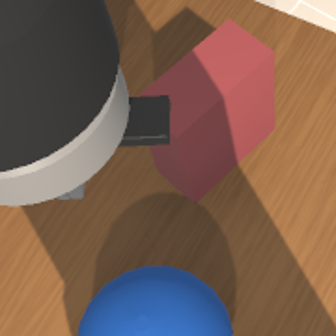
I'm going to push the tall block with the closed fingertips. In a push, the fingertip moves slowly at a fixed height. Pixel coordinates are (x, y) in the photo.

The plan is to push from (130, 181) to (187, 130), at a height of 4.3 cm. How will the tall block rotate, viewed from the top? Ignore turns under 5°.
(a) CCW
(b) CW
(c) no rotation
c
